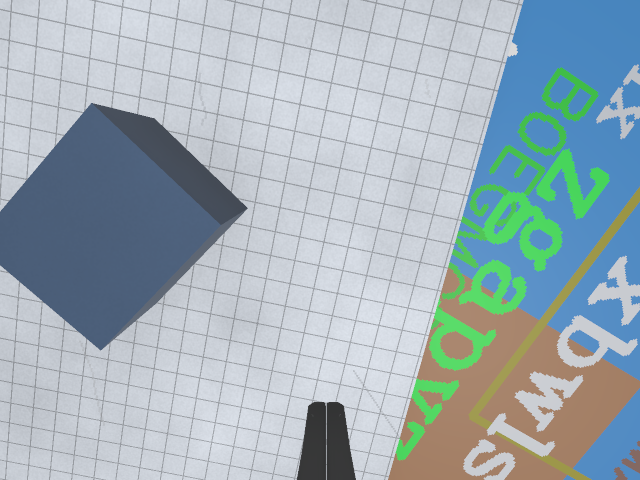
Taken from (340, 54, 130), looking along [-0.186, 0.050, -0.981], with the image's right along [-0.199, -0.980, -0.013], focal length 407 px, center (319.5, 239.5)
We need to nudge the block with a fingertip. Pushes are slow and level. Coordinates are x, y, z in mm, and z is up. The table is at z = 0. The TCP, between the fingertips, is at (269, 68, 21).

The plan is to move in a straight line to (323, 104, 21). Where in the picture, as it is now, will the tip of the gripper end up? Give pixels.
(160, 259)

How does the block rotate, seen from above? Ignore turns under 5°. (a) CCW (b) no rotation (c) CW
b

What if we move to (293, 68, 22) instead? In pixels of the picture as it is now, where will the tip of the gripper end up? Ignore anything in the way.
(309, 335)
